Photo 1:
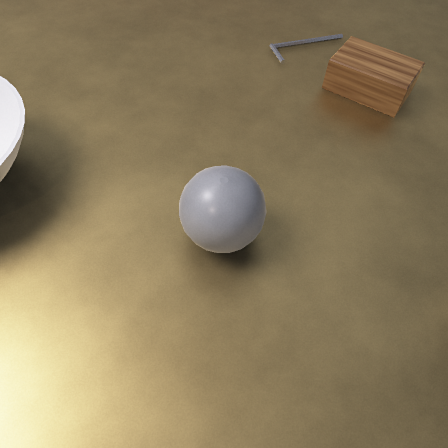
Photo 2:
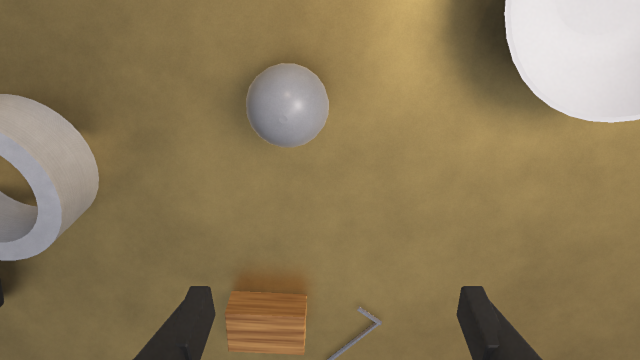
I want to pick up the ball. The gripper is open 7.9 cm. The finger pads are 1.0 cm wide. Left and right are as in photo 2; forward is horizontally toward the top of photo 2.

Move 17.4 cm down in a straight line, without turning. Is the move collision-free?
No.
